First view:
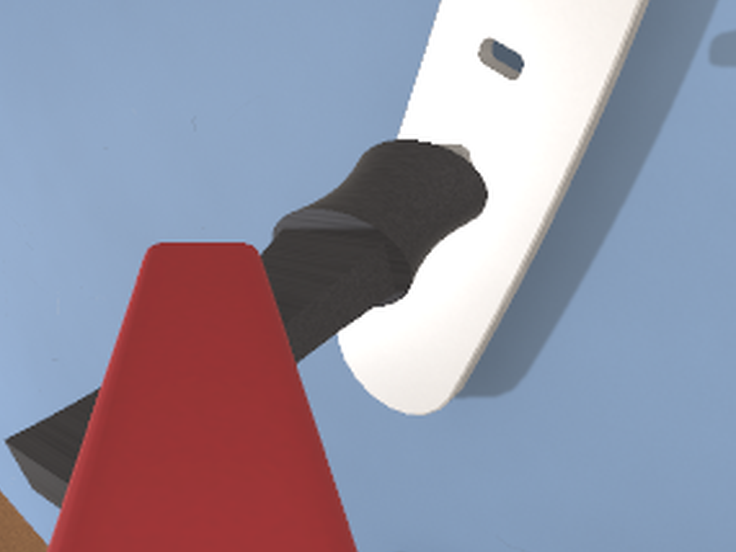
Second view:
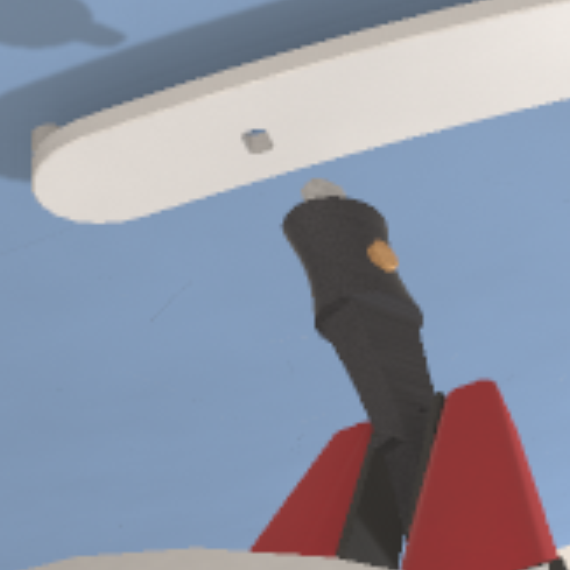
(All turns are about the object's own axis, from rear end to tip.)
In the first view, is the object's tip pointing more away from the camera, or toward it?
Away
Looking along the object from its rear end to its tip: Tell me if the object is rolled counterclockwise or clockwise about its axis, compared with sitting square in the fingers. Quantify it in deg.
Counterclockwise, 18°
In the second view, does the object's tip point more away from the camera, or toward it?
Away
